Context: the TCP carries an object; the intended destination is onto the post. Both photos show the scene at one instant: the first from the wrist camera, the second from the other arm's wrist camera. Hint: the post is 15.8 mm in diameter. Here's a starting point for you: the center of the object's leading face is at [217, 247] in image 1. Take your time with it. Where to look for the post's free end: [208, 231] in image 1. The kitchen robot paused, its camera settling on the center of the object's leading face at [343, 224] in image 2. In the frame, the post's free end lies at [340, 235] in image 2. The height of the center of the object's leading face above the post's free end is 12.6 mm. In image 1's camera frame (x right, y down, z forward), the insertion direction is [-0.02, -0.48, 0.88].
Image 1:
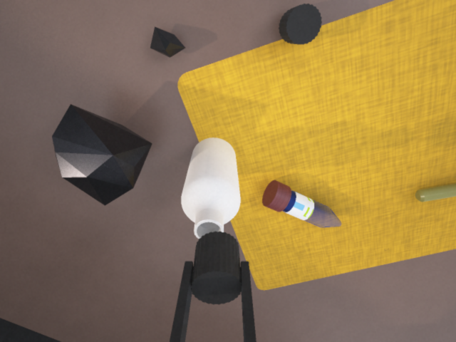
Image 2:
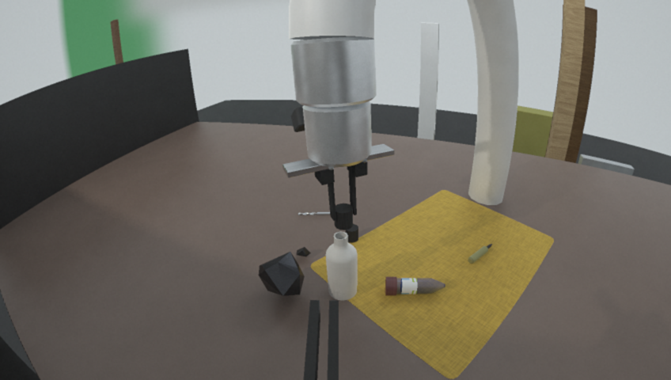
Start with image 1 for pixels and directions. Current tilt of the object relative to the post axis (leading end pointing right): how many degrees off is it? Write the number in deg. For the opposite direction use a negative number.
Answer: 0
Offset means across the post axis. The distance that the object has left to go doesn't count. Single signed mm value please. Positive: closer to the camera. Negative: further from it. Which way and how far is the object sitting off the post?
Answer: 1.6
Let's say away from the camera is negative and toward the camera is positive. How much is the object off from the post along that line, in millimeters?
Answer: +1.6 mm
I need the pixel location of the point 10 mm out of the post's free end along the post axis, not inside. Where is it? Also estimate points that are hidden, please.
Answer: [207, 245]
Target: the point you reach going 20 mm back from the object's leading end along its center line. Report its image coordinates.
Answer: [216, 284]
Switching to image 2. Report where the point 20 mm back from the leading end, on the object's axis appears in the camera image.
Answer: [343, 209]
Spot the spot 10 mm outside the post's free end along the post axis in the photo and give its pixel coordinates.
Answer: [340, 228]
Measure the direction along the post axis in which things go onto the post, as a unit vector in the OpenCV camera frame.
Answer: [0.04, 0.88, 0.48]
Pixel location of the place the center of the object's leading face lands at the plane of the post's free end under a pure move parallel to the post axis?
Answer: [344, 233]
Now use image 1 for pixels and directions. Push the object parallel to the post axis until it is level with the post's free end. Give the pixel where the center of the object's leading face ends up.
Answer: [217, 229]
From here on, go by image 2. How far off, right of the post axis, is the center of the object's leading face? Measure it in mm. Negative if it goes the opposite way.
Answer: +4.0
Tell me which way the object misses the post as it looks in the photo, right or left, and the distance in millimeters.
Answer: Right, 4.0 millimeters
